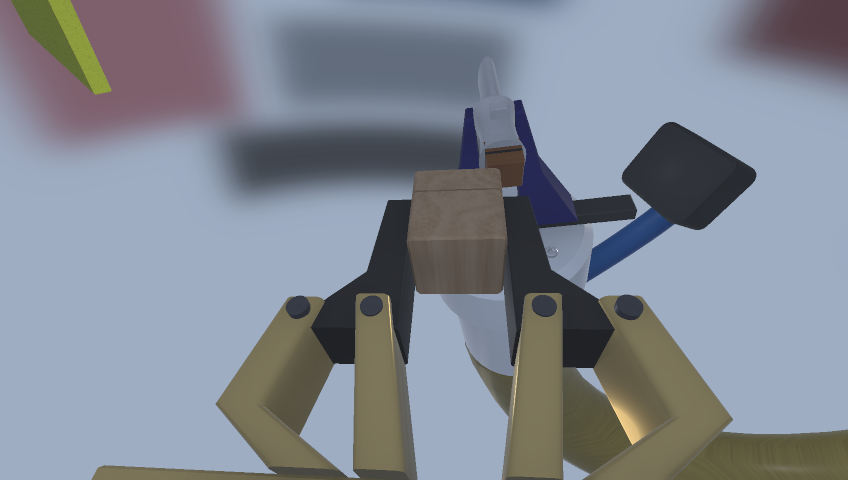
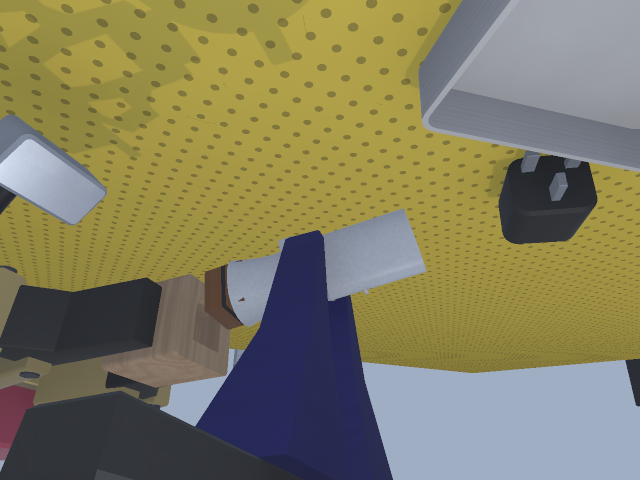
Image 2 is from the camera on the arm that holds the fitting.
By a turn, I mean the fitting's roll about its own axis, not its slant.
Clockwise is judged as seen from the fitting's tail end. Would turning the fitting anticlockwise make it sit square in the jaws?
No
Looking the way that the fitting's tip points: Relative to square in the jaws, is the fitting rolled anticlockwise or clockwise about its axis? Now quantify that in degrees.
Anticlockwise, 5°
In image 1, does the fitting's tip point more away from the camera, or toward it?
Toward
